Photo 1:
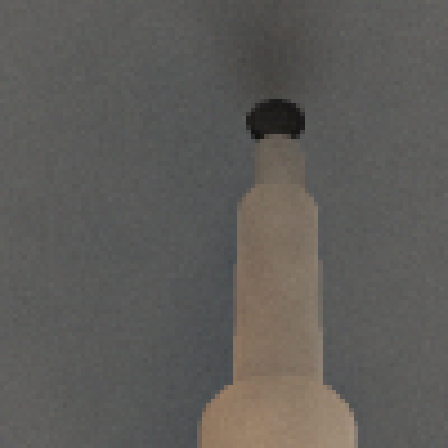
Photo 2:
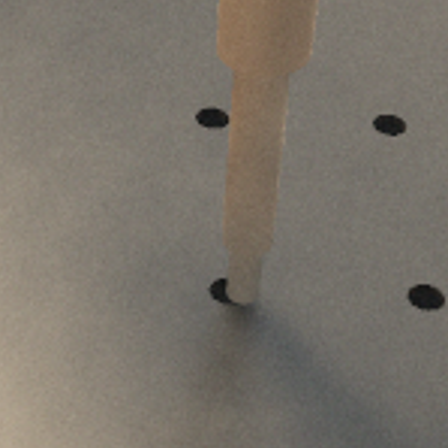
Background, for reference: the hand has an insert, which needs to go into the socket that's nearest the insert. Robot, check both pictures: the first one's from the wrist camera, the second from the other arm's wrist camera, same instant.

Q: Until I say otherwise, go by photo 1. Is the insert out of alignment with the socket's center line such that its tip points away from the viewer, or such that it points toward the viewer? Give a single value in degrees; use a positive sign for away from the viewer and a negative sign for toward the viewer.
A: 4
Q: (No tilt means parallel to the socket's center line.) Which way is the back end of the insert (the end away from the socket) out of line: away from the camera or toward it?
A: Toward it
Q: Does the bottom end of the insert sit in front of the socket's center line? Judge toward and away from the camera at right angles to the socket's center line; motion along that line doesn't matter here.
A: no
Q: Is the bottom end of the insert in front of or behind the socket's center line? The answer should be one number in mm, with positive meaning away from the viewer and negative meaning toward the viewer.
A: 3.1
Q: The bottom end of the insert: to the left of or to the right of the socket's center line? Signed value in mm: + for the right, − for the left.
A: 0.1
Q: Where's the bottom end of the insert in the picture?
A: [277, 154]
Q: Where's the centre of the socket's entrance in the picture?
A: [275, 122]
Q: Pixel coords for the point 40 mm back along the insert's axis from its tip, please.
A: [277, 389]
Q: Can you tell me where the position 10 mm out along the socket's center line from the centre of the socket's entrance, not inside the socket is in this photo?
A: [278, 177]
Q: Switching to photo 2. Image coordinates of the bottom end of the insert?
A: [242, 292]
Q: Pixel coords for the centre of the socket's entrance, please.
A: [228, 291]
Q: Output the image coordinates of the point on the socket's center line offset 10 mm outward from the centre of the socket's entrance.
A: [235, 245]
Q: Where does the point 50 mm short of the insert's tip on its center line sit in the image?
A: [266, 23]
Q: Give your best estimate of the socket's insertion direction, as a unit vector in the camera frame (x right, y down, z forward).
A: [-0.05, 0.64, 0.76]
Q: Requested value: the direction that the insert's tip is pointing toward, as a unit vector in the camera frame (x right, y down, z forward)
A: [0.00, 0.67, 0.74]
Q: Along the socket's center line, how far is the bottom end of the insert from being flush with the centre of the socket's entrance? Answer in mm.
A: 1.9 mm
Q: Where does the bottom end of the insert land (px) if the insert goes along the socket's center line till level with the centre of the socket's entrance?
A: [241, 301]
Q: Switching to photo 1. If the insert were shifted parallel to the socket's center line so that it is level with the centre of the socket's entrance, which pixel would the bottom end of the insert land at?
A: [277, 144]
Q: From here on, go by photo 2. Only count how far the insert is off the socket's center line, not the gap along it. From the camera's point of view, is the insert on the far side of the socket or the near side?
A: The near side
